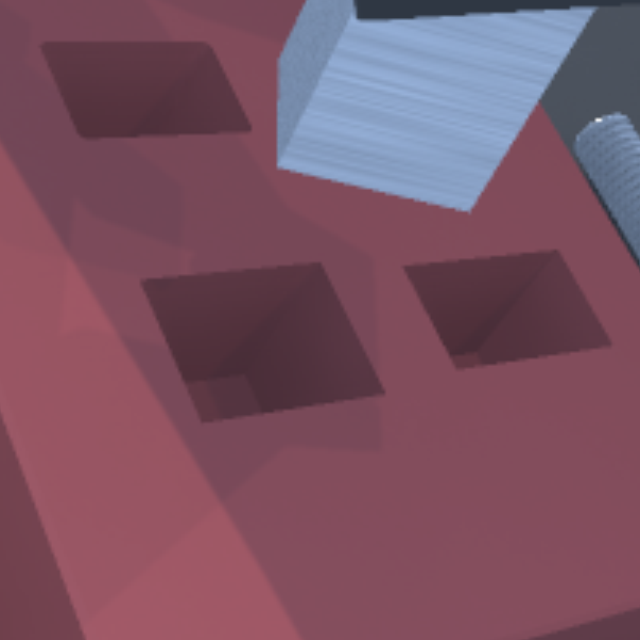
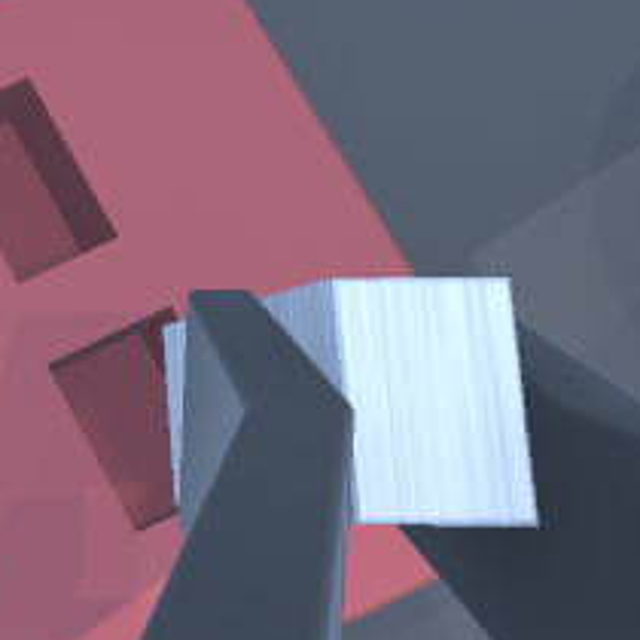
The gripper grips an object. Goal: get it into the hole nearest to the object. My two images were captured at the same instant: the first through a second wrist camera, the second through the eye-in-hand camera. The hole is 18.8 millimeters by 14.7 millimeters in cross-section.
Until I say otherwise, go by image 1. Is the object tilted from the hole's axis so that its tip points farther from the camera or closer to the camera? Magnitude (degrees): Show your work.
Tip at [371, 137]
10 mm back along its center line: [419, 49]
If it were straight, that would be at [429, 49]
The difference has a component of 5.5 px closer to the camera
At about 7.94 px/mm, that's 5.5 / 7.94 = 0.7 mm
Its back end leans asin(0.7 / 10) = 4° that way, so its tip points farther from the camera
Answer: Farther, 4°
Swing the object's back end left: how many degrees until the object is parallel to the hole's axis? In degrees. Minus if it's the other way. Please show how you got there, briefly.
Tip at [371, 137]
10 mm back along its center line: [419, 49]
If it were straight, that would be at [429, 49]
The difference has a component of 8.6 px left
At about 13.64 px/mm, that's 8.6 / 13.64 = 0.6 mm
Its back end leans asin(0.6 / 10) = 3° that way, so its tip points right
Answer: -3
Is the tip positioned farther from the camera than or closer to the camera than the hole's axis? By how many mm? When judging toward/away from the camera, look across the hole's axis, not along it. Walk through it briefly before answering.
Image 1: tip at [371, 137], hole at [264, 337]
Image 2: tip at [232, 414], hole at [154, 417]
Let g be the gap along the axis, d the offset away from image 1's camera, and s the offset to the right in image 1
s ≈ -1.8 mm
In image 1 it looks 17.2 mm out along the axis: 0.7 g + 0.72 d + 0.01 s = 17.2
In image 2 it looks 6.0 mm out along the axis: 0.22 g - 0.59 d + 0.77 s = 6.0
Solving: g = 27.1 mm, d = -2.4 mm
Answer: Closer, 2.4 mm
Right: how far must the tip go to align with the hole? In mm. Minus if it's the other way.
1.8
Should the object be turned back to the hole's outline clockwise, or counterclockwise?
counterclockwise
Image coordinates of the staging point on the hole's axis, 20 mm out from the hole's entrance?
[362, 192]
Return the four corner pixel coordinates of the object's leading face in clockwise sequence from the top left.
[277, 61], [459, 108], [467, 214], [275, 170]
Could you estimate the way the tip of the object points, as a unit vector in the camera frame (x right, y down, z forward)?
[-0.40, 0.63, 0.66]
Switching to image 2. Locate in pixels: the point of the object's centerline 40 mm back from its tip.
[405, 401]
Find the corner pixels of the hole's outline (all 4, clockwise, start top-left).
[46, 364], [171, 305], [264, 471], [136, 533]
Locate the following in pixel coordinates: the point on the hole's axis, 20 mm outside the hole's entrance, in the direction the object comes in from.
[196, 394]
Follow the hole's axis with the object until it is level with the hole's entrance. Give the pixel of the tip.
[169, 442]
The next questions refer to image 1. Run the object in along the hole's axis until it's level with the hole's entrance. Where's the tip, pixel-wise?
[236, 342]
